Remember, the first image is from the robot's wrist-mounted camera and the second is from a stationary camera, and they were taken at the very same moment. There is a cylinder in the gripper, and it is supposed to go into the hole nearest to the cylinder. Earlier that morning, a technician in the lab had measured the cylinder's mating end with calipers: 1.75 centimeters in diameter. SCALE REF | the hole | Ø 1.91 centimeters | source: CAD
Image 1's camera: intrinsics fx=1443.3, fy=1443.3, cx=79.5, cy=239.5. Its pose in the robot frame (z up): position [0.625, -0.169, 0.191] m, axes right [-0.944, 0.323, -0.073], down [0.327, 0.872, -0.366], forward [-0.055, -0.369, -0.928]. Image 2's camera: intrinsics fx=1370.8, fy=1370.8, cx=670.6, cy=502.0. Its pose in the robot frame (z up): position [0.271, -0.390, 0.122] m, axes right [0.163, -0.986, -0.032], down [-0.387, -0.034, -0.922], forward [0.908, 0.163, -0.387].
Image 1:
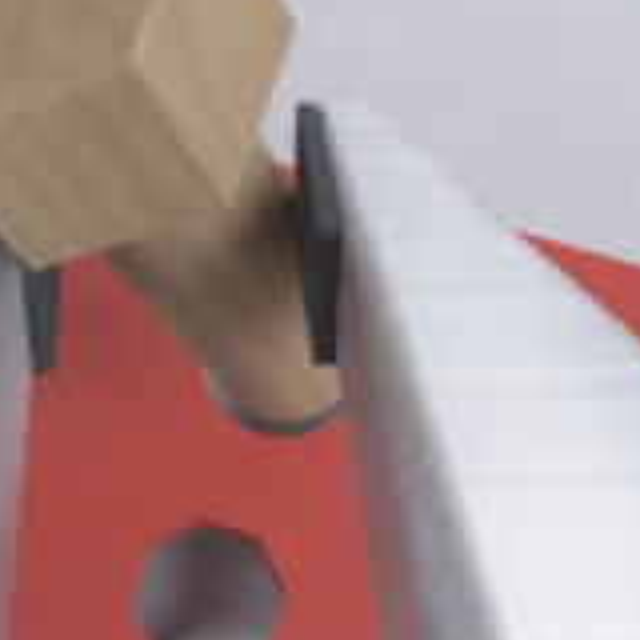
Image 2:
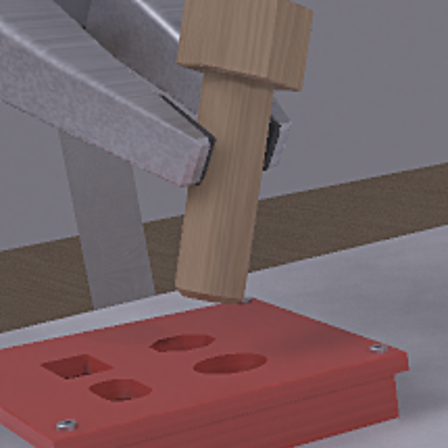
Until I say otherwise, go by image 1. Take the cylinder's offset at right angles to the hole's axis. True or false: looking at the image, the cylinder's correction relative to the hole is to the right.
False
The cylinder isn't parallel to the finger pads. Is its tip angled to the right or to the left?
right
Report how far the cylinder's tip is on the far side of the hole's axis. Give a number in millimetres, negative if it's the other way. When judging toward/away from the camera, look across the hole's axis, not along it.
-4
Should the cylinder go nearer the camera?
No
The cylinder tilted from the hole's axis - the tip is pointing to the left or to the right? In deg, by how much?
19° right
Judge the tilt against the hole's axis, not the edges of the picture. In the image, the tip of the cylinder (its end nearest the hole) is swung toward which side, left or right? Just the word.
right
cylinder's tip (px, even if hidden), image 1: [293, 351]
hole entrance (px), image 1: [280, 362]
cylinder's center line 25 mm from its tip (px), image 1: [227, 260]
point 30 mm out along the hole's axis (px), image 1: [297, 279]
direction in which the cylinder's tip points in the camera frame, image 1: [0.38, 0.42, 0.83]
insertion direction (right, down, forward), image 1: [0.07, 0.37, 0.93]
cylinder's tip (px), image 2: [208, 299]
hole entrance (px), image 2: [230, 363]
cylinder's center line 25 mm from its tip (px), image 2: [222, 204]
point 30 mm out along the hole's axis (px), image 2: [212, 251]
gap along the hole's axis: 17 mm
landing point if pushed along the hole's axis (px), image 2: [219, 362]
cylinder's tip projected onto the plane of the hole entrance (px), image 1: [284, 392]
